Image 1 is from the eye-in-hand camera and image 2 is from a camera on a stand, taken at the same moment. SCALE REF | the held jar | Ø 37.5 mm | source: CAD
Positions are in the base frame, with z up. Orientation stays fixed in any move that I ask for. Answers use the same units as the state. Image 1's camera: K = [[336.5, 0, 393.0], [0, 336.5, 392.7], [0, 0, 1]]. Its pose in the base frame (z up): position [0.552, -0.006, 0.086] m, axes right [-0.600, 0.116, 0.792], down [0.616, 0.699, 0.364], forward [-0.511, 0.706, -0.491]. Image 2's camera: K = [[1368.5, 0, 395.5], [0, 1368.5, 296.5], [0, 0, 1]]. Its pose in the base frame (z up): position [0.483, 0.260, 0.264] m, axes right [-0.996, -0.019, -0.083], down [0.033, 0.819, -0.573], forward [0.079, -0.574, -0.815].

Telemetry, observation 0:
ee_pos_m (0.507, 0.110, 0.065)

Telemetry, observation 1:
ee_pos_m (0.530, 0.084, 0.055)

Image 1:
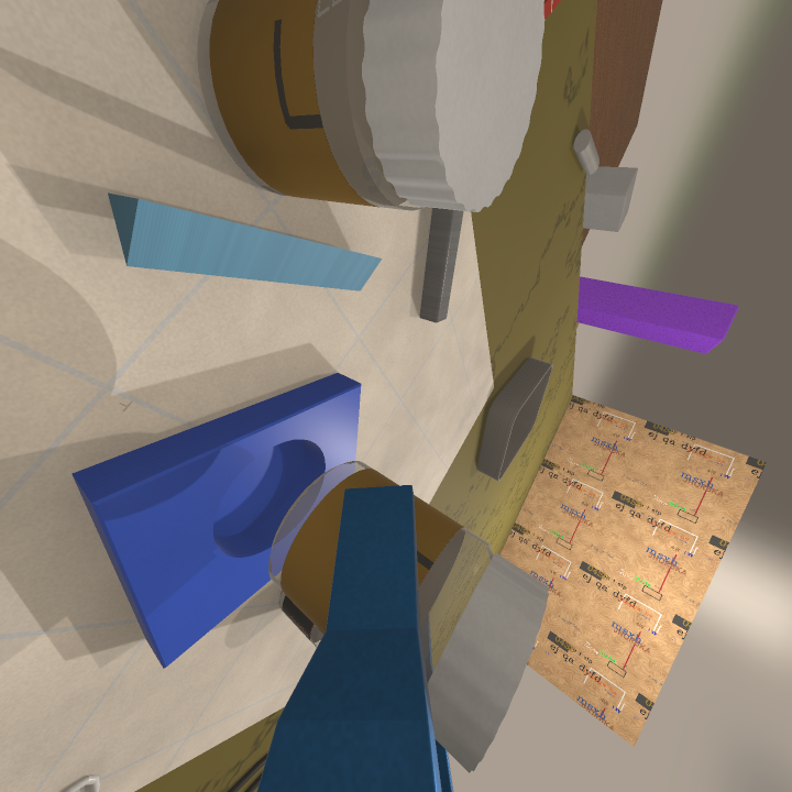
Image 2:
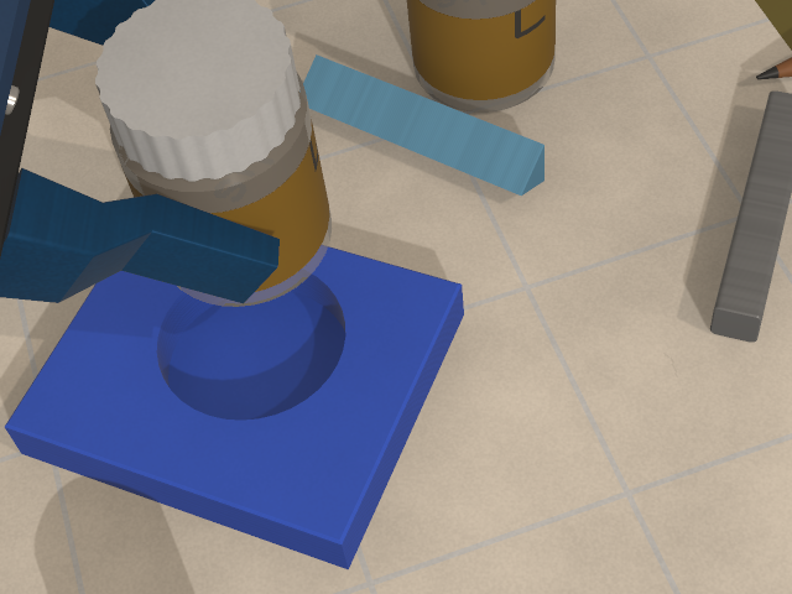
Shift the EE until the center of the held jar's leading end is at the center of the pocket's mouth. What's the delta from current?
(0.002, 0.010, -0.023)

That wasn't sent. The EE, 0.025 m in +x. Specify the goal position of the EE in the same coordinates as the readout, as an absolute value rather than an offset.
(0.555, 0.084, 0.055)

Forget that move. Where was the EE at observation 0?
(0.507, 0.110, 0.065)
